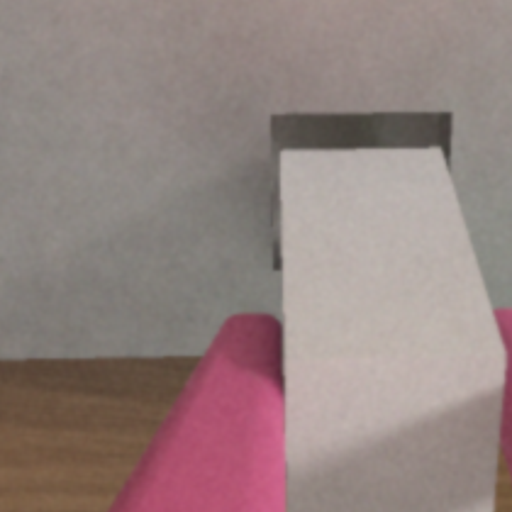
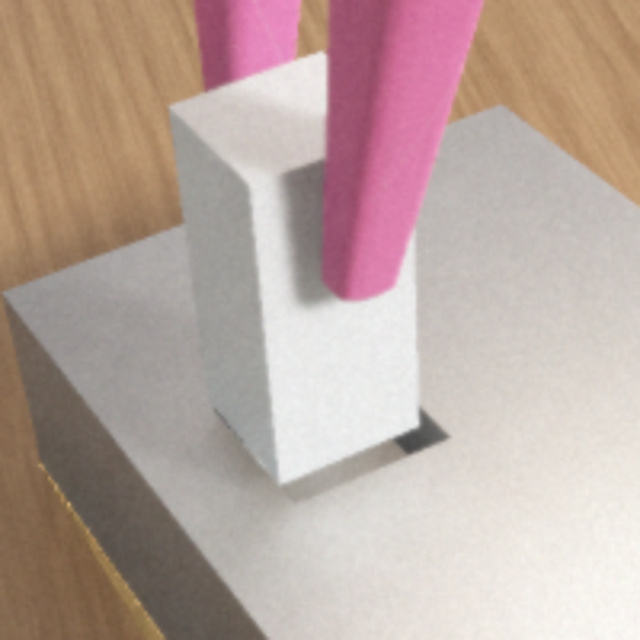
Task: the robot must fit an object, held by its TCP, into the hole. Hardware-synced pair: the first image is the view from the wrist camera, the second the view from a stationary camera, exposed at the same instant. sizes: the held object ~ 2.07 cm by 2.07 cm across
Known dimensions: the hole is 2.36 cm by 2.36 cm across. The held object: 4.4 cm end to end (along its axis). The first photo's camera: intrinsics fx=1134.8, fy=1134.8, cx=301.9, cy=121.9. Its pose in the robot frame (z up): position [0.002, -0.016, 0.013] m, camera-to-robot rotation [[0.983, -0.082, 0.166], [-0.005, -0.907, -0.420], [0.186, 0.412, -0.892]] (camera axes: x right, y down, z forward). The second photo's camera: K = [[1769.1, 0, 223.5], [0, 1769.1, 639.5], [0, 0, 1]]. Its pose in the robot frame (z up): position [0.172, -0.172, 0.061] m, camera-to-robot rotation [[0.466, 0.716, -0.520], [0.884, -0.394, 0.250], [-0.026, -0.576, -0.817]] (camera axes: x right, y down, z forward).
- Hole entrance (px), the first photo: (360, 193)
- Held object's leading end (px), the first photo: (359, 219)
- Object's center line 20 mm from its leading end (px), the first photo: (371, 305)
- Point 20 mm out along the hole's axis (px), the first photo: (372, 274)
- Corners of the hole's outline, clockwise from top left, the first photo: (270, 114), (452, 111), (444, 267), (273, 270)
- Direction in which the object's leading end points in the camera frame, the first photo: [-0.03, -0.42, 0.91]
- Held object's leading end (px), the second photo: (311, 412)
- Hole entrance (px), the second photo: (329, 422)
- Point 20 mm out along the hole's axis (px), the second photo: (320, 300)
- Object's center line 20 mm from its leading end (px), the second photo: (301, 288)
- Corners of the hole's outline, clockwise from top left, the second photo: (212, 408), (360, 347), (451, 437), (294, 505)
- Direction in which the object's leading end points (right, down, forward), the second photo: [0.10, 0.68, 0.72]
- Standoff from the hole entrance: 2.7 mm
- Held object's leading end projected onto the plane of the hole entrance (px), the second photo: (312, 428)
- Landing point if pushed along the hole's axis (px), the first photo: (357, 209)
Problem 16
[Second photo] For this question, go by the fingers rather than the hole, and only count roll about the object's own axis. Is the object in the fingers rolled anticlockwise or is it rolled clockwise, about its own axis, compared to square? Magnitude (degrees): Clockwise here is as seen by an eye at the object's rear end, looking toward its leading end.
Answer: 0°
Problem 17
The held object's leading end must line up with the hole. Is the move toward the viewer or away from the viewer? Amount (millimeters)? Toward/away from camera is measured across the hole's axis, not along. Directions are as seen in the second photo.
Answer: 0.8 mm away
